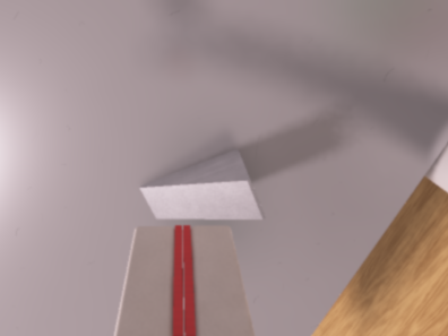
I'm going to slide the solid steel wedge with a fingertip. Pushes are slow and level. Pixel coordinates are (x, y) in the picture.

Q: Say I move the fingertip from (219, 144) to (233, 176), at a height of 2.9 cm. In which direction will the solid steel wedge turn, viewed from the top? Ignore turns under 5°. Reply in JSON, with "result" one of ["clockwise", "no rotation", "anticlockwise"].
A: {"result": "clockwise"}

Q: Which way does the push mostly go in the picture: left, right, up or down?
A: down
